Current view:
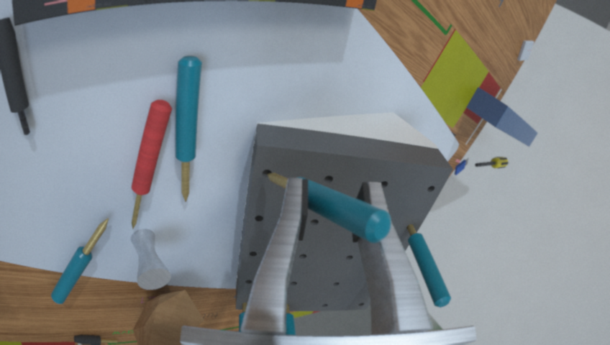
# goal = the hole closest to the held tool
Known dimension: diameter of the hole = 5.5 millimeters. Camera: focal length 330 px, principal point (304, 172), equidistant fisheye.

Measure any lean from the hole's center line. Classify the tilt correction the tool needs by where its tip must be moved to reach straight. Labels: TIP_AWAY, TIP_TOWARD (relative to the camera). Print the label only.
TIP_TOWARD

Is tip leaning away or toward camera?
away

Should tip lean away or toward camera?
toward

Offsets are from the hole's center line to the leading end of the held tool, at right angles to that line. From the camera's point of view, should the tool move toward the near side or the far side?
Toward the far side.

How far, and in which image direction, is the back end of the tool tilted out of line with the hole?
24° to the right

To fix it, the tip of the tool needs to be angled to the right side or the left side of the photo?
It needs to be angled to the right side.
